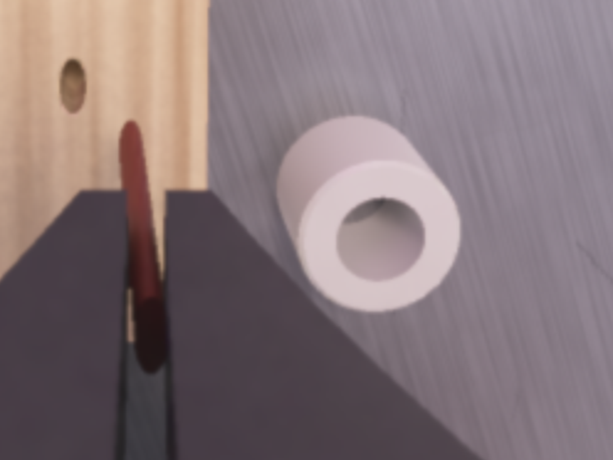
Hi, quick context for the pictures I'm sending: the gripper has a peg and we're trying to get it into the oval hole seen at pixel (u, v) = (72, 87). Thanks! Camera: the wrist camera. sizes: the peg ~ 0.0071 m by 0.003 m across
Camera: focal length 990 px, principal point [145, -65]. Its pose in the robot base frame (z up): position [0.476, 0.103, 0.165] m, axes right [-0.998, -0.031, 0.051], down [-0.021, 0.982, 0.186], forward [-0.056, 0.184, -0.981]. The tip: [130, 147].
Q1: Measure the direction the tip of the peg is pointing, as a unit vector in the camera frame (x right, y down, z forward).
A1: [-0.06, -0.19, 0.98]
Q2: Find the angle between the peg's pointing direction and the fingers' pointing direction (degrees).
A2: 4°
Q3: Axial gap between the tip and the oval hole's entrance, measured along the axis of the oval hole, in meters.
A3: 0.0153 m
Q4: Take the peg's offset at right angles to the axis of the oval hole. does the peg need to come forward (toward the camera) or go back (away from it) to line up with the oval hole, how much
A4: forward, 2.3 mm
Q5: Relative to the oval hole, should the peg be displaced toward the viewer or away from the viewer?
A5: Toward the viewer
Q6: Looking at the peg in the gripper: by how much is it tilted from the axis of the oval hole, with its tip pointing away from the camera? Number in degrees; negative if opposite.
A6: -1
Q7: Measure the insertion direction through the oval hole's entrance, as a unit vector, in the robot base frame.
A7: [0.00, 0.00, -1.00]
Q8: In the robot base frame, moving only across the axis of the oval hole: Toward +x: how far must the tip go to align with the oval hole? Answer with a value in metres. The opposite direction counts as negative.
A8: +0.0072
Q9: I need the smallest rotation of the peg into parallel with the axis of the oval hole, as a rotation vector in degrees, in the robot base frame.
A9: [0, 0, 0]
